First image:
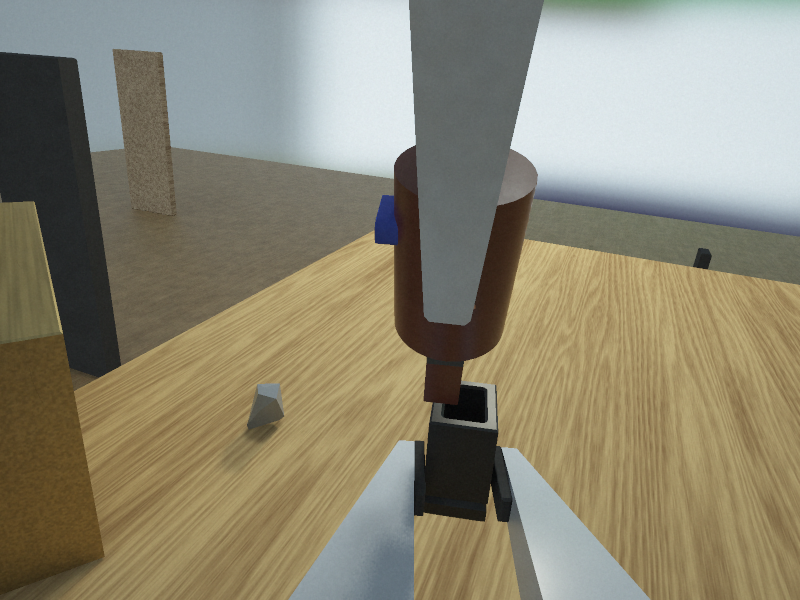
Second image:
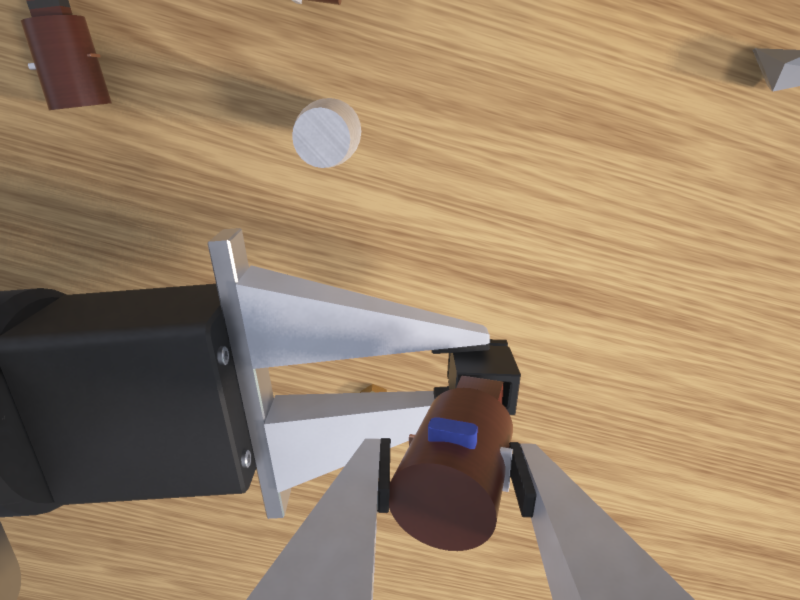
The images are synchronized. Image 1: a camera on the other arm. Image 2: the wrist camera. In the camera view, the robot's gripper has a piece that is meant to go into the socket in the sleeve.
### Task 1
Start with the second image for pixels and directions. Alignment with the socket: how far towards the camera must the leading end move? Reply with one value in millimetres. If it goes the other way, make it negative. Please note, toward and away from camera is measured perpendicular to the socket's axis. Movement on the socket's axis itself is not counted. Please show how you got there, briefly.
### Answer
The second image: leading end at [481, 388], socket at [486, 395]
The first image: leading end at [441, 382], socket at [465, 401]
Let g be the gap along the axis, d the offset away from the second image's camera, and s the offset to the right in the second image
s ≈ -0.8 mm
In the second image it looks -1.9 mm out along the axis: 0.54 g + 0.84 d = -1.9
In the first image it looks 3.0 mm out along the axis: 0.85 g + 0.18 d + 0.5 s = 3.0
Solving: g = 5.2 mm, d = -5.6 mm
Answer: -5.6

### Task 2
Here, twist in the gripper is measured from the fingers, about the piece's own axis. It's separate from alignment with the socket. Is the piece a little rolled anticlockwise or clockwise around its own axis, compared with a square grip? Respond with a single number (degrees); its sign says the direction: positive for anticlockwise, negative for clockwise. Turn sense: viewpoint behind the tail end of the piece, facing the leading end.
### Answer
3

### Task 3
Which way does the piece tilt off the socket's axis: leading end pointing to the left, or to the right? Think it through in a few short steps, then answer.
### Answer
Leading end at [481, 388]
30 mm back along its center line: [457, 458]
If it were straight, that would be at [501, 462]
The difference has a component of 41.6 px to the left
At about 4.7 px/mm, that's 41.6 / 4.7 = 8.9 mm
Its tail end leans asin(8.9 / 30) = 17° that way, so its leading end points to the right
Answer: Right
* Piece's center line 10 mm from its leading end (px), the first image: [445, 346]
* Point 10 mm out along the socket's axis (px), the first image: [470, 358]
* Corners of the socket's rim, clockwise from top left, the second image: [465, 381], [511, 383], [507, 408], [463, 406]
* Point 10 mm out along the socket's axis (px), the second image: [492, 415]
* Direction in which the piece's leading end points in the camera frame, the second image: [0.31, -0.36, 0.88]
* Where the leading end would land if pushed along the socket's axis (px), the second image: [479, 378]
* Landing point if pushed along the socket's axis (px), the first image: [439, 405]

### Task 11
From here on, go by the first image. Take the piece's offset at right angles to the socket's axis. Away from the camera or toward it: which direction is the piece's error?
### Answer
Toward the camera.

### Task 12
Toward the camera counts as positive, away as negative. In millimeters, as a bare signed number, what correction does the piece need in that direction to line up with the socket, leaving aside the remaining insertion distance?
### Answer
-2.6

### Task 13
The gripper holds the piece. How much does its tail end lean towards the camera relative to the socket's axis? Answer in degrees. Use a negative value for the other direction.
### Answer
18

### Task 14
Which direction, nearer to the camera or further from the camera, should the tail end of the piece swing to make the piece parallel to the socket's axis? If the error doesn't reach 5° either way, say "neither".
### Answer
Further
